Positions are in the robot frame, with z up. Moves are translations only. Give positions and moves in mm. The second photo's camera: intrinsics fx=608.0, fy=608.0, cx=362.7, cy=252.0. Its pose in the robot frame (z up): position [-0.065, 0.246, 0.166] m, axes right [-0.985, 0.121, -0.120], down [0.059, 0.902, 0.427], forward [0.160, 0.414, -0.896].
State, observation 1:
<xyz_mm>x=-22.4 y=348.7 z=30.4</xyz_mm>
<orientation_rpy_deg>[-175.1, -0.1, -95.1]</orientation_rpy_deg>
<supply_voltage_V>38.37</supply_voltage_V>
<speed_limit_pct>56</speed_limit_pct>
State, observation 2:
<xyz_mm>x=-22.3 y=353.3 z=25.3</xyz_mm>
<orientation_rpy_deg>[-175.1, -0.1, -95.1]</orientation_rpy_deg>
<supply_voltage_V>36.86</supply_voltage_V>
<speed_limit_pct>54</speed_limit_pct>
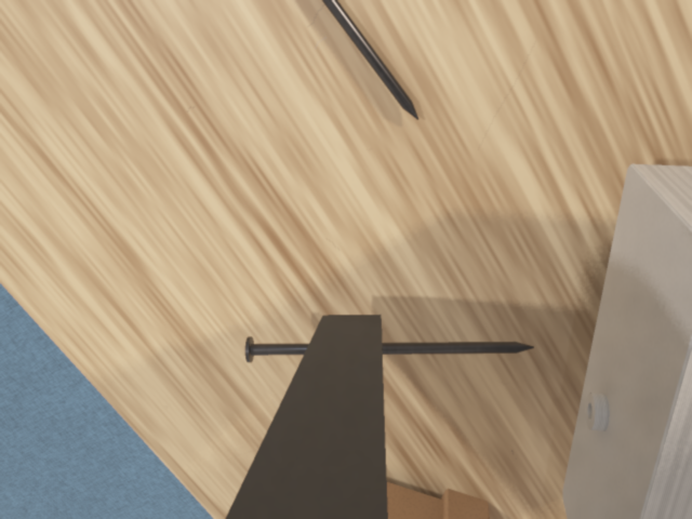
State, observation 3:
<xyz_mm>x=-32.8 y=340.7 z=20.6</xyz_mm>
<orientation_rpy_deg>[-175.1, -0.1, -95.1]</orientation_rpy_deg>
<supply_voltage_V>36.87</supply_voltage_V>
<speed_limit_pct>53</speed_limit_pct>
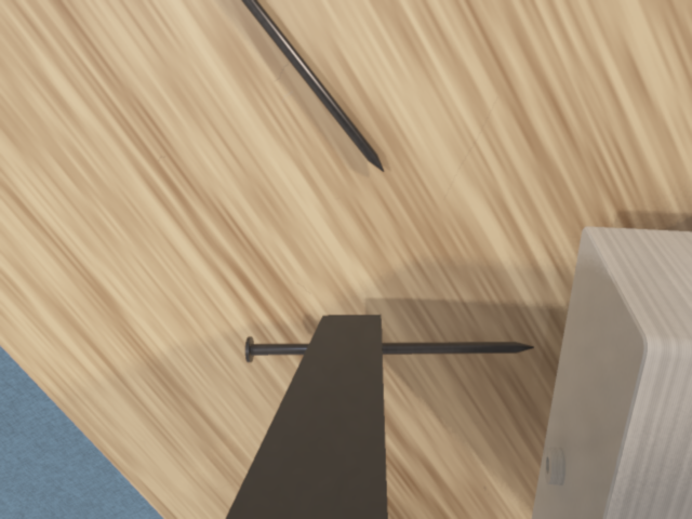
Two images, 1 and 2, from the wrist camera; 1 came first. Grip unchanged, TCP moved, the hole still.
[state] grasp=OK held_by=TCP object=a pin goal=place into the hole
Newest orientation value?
[-175.1, -0.1, -95.1]
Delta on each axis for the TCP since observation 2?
x=-10.5 y=-12.6 z=-4.7
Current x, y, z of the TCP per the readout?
x=-32.8 y=340.7 z=20.6
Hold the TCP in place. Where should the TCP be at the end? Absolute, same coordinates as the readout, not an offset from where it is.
x=-32.8 y=340.7 z=20.6
